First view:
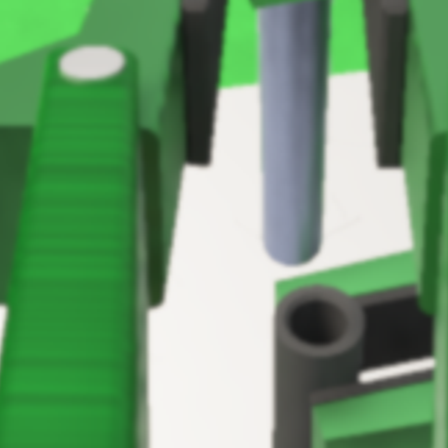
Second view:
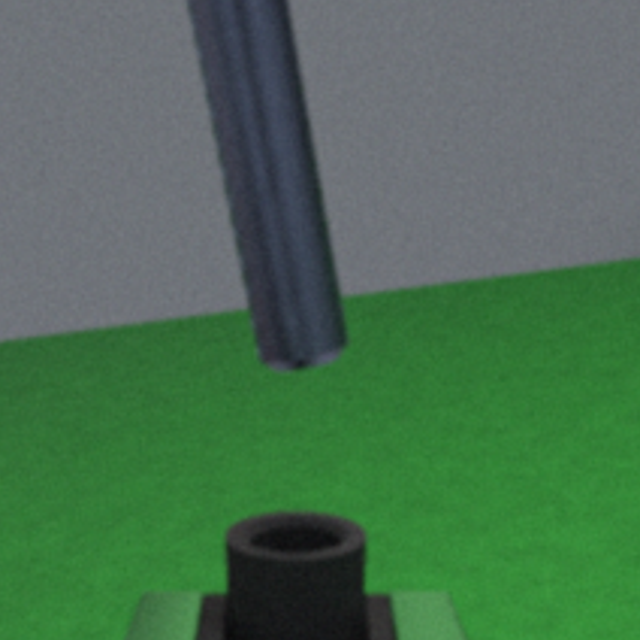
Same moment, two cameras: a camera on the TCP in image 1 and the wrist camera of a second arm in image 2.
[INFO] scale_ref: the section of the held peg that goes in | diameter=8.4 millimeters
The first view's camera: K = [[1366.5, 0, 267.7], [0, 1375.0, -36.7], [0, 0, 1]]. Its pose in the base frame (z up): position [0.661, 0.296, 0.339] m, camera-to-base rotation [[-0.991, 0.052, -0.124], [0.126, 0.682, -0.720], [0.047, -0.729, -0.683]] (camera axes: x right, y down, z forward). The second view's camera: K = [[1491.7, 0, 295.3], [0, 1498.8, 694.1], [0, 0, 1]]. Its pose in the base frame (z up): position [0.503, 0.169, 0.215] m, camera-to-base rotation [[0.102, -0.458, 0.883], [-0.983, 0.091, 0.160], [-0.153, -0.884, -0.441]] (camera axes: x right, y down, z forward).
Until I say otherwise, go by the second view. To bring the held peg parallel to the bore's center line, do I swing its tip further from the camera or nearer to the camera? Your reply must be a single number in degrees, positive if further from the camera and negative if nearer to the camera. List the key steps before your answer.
If it were straight, the held peg would be seen about 76° from end-on
It's seen about 80° from end-on
Its back end leans 80 - 76 = 4° further from the camera, so its tip points nearer to the camera
Answer: 4
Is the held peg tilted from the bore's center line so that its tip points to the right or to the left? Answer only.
right
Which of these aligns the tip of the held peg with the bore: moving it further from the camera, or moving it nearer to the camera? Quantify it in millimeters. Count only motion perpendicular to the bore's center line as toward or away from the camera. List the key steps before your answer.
The second view: tip at (306, 362), bore at (295, 534)
The first view: tip at (292, 244), bore at (318, 319)
Let g be the gap along the axis, d the offset away from the second view's camera, and s the offset to the right in the second view
s ≈ 0.9 mm
In the second view it looks 15.5 mm out along the axis: 0.94 g + 0.34 d = 15.5
In the first view it looks -3.9 mm across the axis (right is positive): -0.96 d - 0.29 s = -3.9
Solving: g = 15.1 mm, d = 3.8 mm
Answer: 3.8 mm nearer
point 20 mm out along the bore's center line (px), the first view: (322, 219)
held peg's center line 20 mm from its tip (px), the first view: (293, 158)
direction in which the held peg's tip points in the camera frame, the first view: [0.01, 0.69, 0.72]
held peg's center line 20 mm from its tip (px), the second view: (262, 131)
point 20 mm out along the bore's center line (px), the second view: (295, 316)
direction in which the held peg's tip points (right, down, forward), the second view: [0.19, 0.91, 0.38]
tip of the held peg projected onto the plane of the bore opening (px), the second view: (305, 520)
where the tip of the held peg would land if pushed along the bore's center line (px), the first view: (291, 319)
